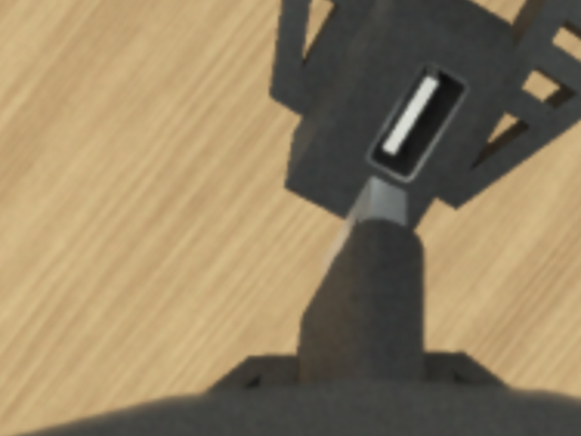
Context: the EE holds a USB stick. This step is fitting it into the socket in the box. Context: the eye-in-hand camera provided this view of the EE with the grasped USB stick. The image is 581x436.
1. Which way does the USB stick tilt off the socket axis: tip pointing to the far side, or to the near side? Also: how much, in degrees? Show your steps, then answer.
Tip at [364, 226]
20 mm back along its center line: [358, 329]
If it were straight, that would be at [359, 314]
The difference has a component of 15.2 px to the far side
At about 8.83 px/mm, that's 15.2 / 8.83 = 1.7 mm
Its rear end leans asin(1.7 / 20) = 5° that way, so its tip points to the near side
Answer: 5° to the near side
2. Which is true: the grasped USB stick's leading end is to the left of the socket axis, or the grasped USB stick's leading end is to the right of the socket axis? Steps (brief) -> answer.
Tip at [364, 226], socket at [417, 122]
Gap along the axis ≈ 7.0 mm
Pushed straight in, it lands at [365, 199]
Its miss has a component of 50.0 px left
Scale that way ≈ 8.88 px/mm
Offset = 50.0 / 8.88 = 5.6 mm
Answer: left
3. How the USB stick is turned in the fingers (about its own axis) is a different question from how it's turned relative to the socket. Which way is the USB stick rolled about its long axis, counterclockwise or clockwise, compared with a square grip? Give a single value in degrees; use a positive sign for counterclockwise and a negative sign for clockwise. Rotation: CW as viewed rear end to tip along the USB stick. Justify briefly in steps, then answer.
Across its tip, its midline runs from [346, 217] to [382, 234]
Square in the fingers, that would run from [343, 226] to [384, 226]
So it's rolled about 27° clockwise
Answer: -27
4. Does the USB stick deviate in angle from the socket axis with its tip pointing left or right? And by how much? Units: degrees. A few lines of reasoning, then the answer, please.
Tip at [364, 226]
20 mm back along its center line: [358, 329]
If it were straight, that would be at [359, 314]
The difference has a component of 0.8 px left
At about 10.11 px/mm, that's 0.8 / 10.11 = 0.1 mm
Its rear end leans asin(0.1 / 20) = 0° that way
Answer: 0°
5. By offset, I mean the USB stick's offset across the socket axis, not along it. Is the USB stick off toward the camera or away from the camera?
away from the camera
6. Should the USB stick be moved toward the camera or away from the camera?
toward the camera
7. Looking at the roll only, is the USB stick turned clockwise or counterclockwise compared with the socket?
counterclockwise
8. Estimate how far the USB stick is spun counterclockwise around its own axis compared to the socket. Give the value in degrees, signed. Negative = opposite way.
3
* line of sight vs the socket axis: 21°
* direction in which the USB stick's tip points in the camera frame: [0.04, -0.62, 0.78]
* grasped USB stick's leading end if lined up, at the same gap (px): [417, 147]
